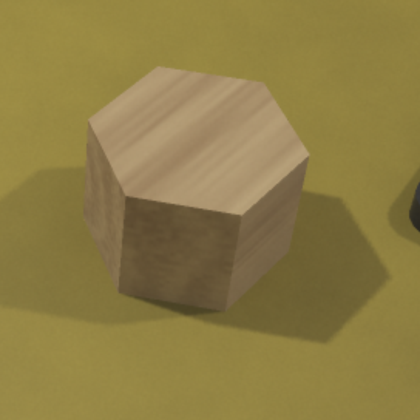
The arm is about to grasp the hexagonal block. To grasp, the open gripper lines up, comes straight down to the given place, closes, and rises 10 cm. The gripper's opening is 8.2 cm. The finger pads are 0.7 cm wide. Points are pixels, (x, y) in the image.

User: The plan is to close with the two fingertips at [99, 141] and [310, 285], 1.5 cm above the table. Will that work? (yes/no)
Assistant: yes
